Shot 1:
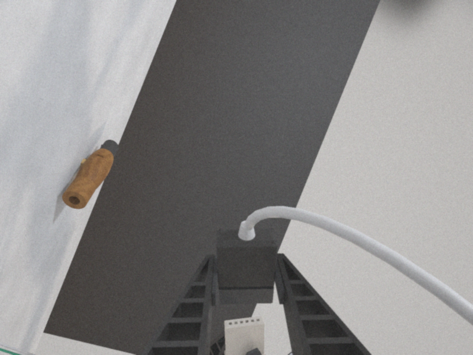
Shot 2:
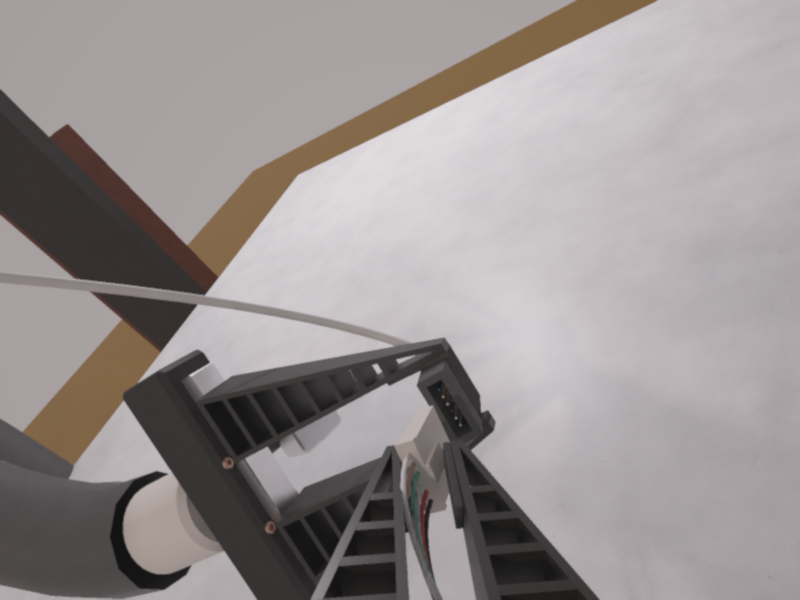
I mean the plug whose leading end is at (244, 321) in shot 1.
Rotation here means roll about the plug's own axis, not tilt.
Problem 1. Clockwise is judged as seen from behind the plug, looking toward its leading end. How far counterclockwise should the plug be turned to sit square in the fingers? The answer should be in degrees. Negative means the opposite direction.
-22

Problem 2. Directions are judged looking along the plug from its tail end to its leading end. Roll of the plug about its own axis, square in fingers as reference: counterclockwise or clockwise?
counterclockwise

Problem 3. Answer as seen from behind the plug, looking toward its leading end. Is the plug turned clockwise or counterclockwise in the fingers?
counterclockwise

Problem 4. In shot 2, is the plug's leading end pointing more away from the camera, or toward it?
away
